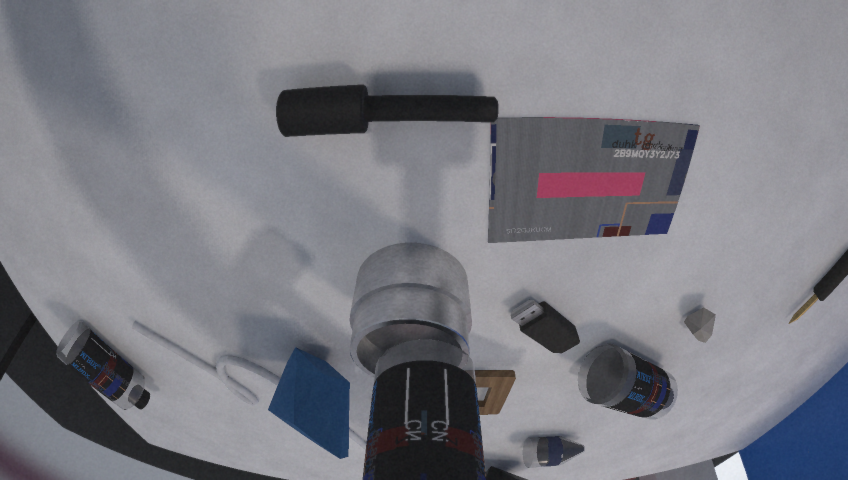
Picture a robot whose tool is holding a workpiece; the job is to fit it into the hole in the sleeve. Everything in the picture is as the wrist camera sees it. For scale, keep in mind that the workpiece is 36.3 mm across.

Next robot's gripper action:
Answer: Tilt the workpiece's back end 7° away from the camera, pivoting on its leading end. Move the workpiece 6 mm left and 3 mm away from the camera. Then slide it straight in.
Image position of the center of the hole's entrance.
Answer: [409, 356]
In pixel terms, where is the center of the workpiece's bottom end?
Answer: [425, 368]
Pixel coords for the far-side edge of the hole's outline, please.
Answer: [409, 382]
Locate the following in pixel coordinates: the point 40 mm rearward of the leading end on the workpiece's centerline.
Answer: [424, 466]
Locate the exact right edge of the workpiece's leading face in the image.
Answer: [468, 369]
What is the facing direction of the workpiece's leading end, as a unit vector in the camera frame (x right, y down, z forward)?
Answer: [0.00, -0.53, 0.85]
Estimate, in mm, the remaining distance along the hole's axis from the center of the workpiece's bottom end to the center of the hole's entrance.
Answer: 7 mm
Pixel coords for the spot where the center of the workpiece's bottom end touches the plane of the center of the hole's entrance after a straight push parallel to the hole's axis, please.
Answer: [425, 352]
